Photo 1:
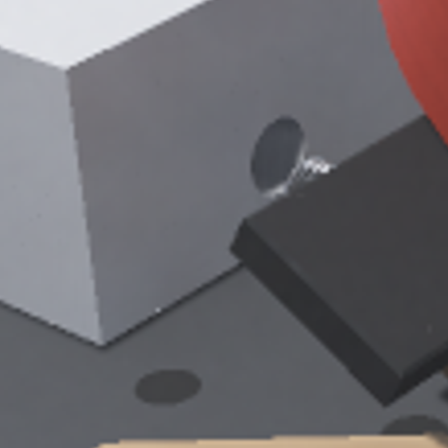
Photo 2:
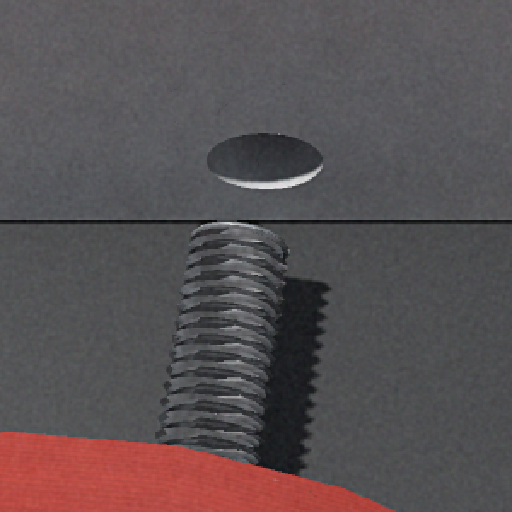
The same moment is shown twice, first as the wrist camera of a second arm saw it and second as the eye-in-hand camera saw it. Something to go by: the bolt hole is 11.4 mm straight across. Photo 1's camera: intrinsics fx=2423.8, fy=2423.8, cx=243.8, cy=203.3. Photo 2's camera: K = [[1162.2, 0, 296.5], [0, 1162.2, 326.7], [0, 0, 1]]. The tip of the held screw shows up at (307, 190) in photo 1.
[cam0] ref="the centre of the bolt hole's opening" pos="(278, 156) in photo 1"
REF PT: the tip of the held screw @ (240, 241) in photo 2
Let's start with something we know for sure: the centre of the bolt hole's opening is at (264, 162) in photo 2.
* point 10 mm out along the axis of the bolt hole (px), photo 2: (263, 256)
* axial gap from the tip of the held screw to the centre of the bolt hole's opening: 7.5 mm
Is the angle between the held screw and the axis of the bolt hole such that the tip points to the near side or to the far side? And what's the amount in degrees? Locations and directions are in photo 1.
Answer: far side, 6°
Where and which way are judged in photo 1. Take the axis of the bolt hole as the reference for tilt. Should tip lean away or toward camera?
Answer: toward
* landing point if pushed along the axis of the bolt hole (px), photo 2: (241, 173)
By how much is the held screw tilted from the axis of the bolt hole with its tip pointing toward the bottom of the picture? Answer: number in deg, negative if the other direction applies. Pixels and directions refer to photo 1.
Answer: -4
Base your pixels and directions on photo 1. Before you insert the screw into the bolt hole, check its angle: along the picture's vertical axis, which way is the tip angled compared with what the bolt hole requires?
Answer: Up
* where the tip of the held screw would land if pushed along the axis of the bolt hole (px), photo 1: (268, 176)
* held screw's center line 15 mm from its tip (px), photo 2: (217, 388)
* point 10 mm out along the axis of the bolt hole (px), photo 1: (331, 174)
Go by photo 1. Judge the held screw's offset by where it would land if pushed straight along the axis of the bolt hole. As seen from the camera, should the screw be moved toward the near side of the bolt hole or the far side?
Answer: far
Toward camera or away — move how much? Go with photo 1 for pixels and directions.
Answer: 0.6 mm away from the camera.
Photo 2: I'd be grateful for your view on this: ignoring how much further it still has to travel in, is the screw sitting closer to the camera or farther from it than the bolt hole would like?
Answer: farther
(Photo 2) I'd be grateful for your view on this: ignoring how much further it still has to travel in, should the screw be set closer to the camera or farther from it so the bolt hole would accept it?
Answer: closer
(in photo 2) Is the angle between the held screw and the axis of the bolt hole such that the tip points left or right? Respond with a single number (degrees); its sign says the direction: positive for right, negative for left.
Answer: 7
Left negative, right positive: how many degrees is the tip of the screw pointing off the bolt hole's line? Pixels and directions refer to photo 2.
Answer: 7°
